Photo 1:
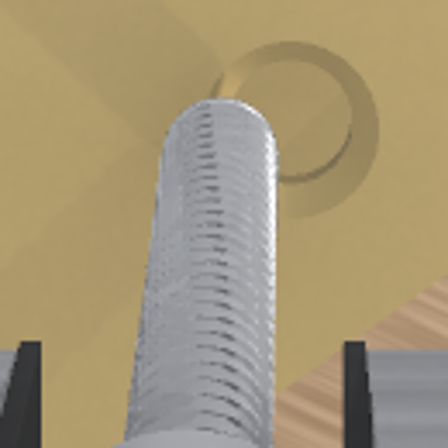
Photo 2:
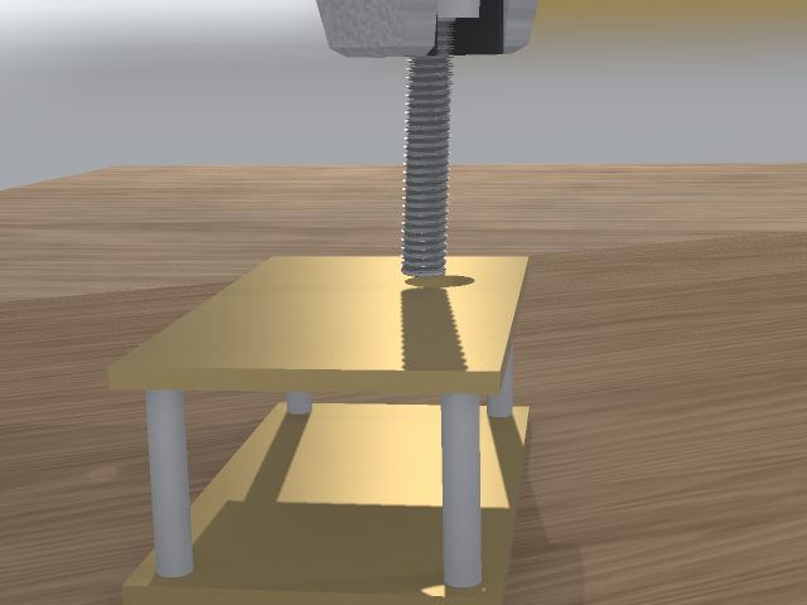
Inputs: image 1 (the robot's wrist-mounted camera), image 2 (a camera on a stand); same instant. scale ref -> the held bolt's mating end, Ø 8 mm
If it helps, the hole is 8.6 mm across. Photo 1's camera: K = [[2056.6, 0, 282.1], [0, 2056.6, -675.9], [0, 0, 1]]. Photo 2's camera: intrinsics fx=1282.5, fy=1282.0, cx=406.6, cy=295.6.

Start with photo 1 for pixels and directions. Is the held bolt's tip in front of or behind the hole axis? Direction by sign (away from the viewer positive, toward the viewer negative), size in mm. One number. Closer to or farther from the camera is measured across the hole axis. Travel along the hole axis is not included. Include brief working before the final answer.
Photo 1: leading end at [220, 150], hole at [290, 130]
Photo 2: leading end at [423, 272], hole at [439, 281]
Let g be the gap along the axis, d the offset away from photo 1's camera, and s the offset to the right in photo 1
s ≈ -4.7 mm
In photo 1 it looks 1.2 mm out along the axis: 0.36 g + 0.93 d + 0.04 s = 1.2
In photo 2 it looks 1.4 mm out along the axis: 0.98 g - 0.12 d + 0.13 s = 1.4
Solving: g = 2.1 mm, d = 0.7 mm
So: 0.7
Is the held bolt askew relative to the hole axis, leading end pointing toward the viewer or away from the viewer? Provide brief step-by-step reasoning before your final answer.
If it were straight, the held bolt would be seen about 22° from end-on
It's seen about 26° from end-on
Its tail end leans 26 - 22 = 4° away from the viewer, so its leading end points toward the viewer
So: toward
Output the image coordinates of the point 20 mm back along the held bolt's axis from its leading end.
[208, 314]
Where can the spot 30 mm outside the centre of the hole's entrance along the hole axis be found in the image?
[292, 347]
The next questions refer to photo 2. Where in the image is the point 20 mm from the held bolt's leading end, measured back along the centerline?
[427, 155]
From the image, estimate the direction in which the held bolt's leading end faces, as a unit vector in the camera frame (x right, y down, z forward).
[-0.03, 0.97, 0.24]
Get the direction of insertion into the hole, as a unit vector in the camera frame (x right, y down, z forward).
[0.02, 0.98, 0.19]
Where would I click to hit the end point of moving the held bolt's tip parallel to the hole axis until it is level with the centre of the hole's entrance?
[423, 285]
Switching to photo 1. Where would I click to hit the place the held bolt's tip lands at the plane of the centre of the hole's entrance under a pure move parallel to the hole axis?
[221, 137]
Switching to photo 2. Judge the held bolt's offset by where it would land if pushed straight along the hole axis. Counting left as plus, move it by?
-2.8 mm
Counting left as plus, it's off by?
2.8 mm
